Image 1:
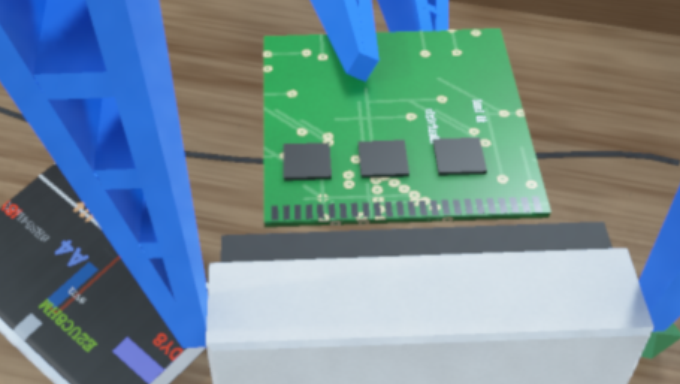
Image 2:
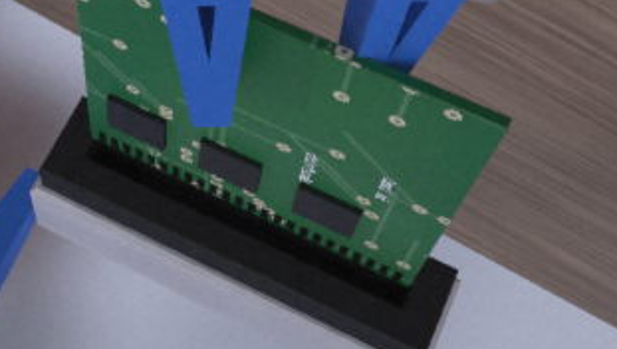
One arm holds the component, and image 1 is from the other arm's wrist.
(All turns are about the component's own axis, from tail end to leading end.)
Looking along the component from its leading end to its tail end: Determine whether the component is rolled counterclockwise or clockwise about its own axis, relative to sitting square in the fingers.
counterclockwise

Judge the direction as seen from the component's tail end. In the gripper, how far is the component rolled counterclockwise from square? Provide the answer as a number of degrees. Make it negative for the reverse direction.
-28
